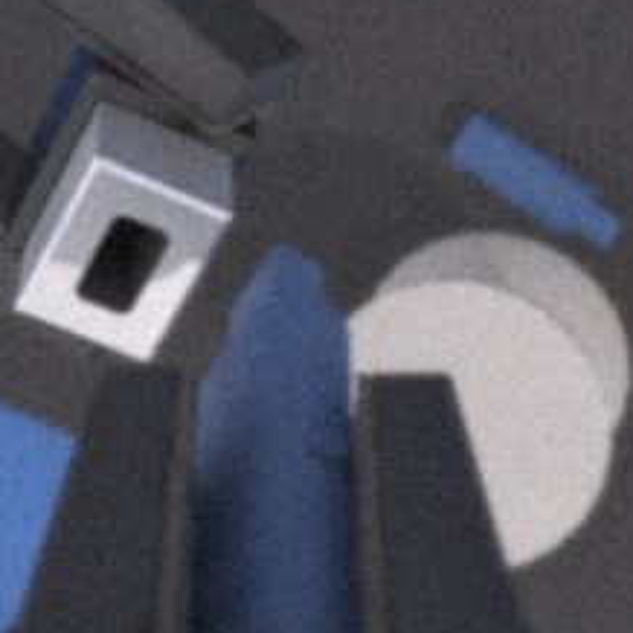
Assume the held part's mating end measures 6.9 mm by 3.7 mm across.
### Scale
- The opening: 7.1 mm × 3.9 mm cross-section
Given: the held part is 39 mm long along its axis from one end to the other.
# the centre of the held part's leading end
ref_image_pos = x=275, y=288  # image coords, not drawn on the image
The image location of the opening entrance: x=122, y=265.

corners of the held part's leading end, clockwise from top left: x=276, y=241, x=324, y=263, x=275, y=334, x=227, y=313
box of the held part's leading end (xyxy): [227, 241, 324, 334]
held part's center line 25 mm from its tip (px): x=272, y=561
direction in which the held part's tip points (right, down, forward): [-0.01, -0.56, 0.83]
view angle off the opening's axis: 31.2 degrees
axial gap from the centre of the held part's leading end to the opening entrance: 6.1 mm
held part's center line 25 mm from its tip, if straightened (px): x=292, y=528
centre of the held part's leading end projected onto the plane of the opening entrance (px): x=272, y=242

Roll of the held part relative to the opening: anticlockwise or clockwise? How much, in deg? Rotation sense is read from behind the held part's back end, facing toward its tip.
clockwise, 0.9 degrees

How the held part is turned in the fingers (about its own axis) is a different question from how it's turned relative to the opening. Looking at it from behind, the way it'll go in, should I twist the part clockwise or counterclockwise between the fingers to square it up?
counterclockwise

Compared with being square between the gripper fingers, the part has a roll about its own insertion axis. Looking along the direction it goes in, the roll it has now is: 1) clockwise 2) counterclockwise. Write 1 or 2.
1

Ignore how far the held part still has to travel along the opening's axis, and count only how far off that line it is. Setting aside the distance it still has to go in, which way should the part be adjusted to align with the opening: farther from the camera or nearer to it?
Farther

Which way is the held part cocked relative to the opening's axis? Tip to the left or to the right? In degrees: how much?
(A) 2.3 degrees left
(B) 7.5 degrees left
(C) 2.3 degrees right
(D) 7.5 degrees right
C

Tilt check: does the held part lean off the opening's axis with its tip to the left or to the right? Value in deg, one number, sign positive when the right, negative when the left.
+2.3

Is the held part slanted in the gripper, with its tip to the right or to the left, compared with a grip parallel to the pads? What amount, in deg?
left, 0.2 degrees

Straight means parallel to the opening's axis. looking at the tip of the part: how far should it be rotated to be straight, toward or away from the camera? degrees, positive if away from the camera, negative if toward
+5.6°

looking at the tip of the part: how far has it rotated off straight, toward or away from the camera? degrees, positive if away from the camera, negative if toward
-5.6°
